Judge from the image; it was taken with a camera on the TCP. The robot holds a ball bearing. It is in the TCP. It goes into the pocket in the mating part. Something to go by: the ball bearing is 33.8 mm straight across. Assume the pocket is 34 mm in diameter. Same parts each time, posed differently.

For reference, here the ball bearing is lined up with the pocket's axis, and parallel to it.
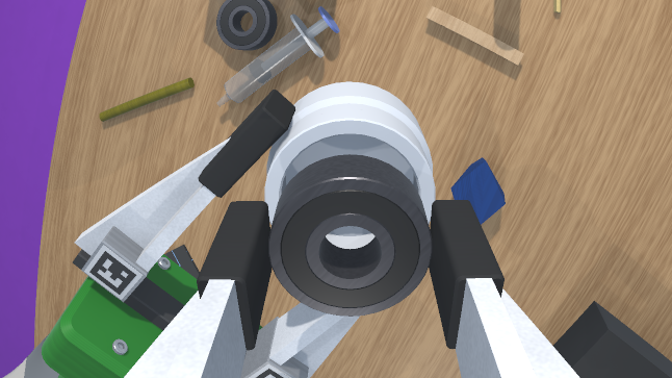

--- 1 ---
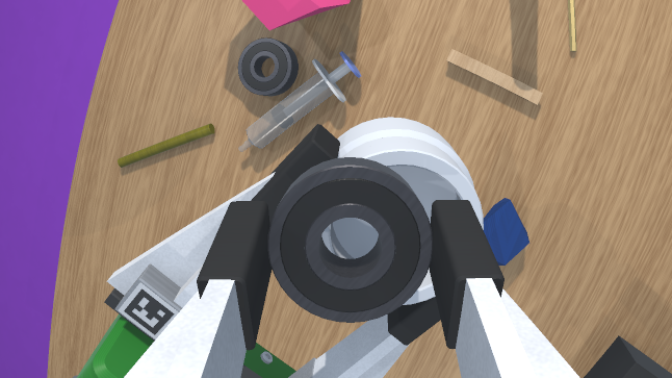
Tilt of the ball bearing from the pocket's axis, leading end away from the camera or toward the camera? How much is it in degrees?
Away, 8°

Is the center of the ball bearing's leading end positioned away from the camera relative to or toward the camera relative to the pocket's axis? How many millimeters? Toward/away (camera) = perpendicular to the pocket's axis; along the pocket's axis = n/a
Toward, 6 mm

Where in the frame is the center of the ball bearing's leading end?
[350, 231]

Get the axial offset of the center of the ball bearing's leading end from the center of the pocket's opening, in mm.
9 mm

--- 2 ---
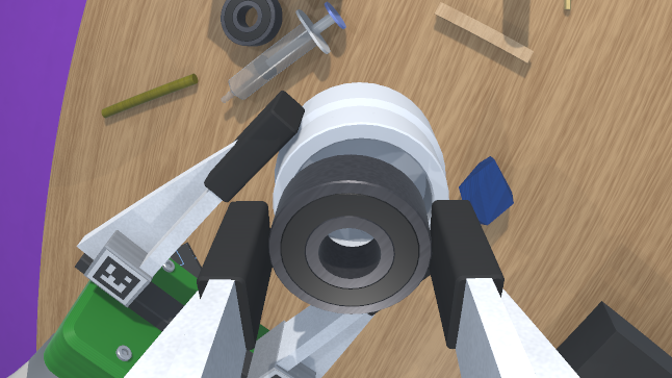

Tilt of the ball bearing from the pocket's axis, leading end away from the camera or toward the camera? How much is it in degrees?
Toward, 3°

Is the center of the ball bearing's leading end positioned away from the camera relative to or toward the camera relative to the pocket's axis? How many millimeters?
0 mm

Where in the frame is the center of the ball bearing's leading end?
[351, 223]

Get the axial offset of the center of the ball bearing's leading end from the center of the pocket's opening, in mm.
7 mm

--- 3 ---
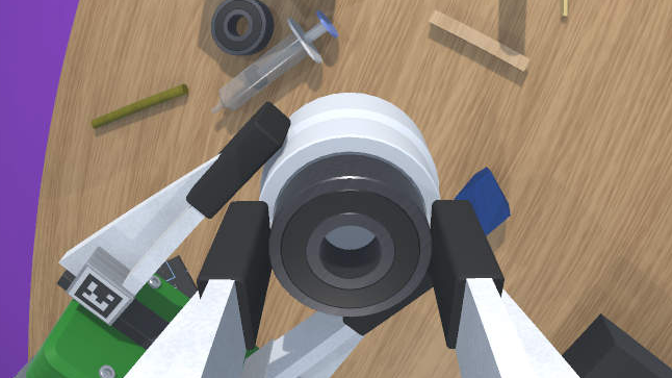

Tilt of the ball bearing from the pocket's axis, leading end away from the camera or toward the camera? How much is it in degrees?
0°

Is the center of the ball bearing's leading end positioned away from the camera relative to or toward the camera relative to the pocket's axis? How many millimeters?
0 mm

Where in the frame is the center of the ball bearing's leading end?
[349, 225]

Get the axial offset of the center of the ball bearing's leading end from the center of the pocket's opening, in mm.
0 mm

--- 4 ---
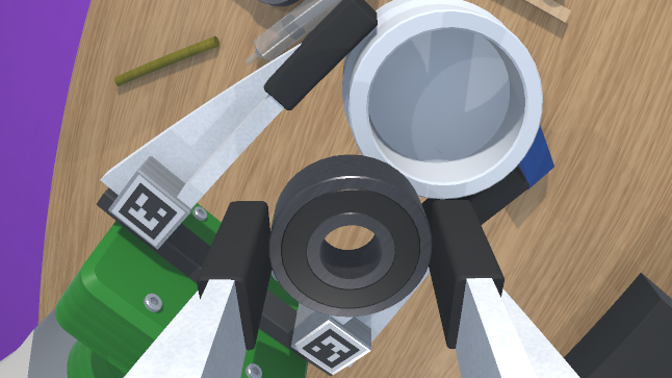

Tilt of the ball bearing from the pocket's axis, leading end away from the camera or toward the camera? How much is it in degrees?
0°

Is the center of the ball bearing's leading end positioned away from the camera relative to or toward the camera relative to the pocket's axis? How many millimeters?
Away, 20 mm

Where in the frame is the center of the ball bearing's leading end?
[348, 225]

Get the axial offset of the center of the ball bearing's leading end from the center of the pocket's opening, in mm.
2 mm

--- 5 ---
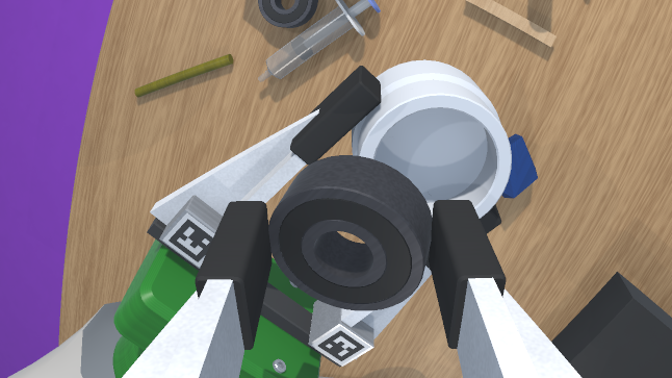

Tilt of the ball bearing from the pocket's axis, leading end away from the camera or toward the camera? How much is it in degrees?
Toward, 4°

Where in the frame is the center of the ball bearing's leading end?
[357, 220]

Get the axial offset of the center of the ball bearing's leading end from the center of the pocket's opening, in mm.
25 mm

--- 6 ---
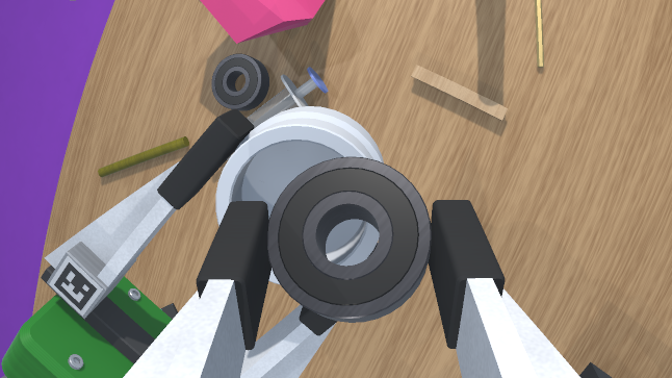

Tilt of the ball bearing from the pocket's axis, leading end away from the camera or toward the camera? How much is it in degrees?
Away, 31°

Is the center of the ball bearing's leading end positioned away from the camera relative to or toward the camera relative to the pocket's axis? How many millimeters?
Away, 1 mm

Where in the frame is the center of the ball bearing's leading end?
[353, 246]

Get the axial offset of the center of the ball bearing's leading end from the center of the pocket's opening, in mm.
12 mm

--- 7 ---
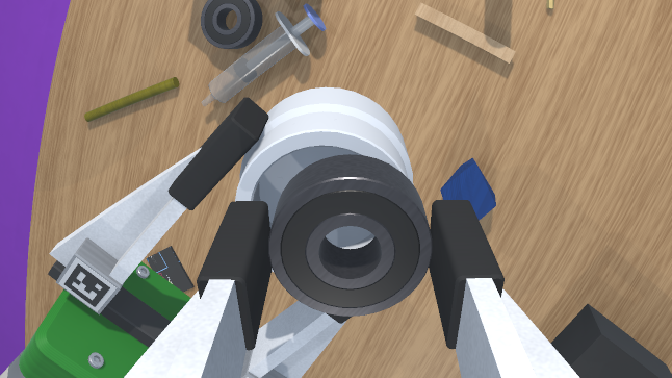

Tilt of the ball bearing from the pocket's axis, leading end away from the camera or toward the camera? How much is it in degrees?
Away, 1°

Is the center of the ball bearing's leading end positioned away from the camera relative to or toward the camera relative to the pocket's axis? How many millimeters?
0 mm

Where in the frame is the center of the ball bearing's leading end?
[350, 224]

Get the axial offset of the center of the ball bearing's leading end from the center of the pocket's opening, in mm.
5 mm
